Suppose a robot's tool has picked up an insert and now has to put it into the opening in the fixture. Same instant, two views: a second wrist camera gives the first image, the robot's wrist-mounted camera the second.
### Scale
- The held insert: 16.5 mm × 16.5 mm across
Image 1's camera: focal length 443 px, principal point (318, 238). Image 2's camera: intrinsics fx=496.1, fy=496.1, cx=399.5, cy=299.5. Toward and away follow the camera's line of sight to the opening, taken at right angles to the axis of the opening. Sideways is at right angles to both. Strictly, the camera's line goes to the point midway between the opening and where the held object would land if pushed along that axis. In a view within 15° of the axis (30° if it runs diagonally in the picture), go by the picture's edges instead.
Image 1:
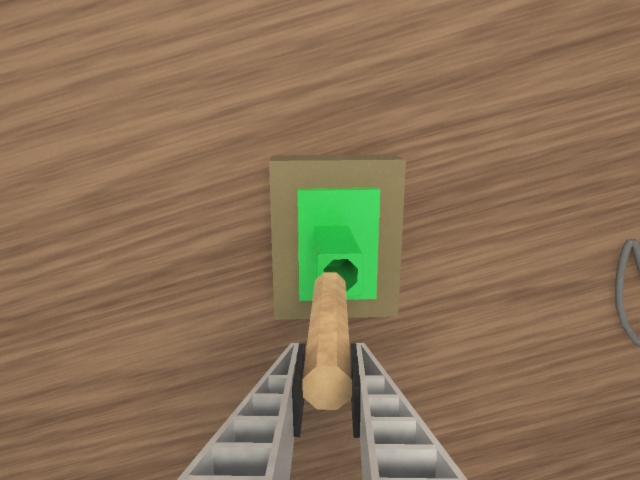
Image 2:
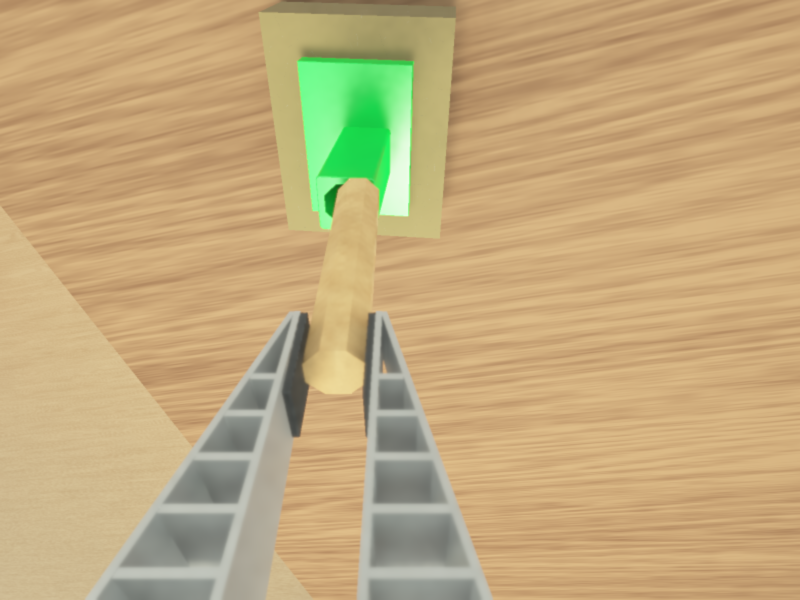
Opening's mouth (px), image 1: (340, 275)
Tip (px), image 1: (330, 286)
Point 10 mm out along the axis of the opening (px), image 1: (342, 282)
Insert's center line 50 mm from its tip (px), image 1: (328, 326)
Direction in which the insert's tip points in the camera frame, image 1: [0.04, -0.25, 0.97]
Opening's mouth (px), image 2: (346, 205)
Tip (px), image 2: (359, 197)
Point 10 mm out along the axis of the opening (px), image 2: (342, 216)
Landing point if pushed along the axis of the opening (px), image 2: (360, 194)
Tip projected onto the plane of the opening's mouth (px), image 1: (329, 284)

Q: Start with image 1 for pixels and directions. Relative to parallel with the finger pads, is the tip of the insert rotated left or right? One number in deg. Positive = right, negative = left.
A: 0

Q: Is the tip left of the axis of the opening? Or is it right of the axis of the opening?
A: Left

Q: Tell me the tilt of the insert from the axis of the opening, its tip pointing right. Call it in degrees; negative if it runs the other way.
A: 5

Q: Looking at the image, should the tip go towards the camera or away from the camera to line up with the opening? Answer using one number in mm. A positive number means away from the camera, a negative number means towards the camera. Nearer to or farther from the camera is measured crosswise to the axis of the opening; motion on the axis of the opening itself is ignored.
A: -3.8

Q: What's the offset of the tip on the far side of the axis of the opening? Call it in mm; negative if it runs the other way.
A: 3.8

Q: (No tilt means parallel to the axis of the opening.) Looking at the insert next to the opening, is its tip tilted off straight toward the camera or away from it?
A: Its tip is tilted off away from the camera.

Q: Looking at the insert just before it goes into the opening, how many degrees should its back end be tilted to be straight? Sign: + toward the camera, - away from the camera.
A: -3°
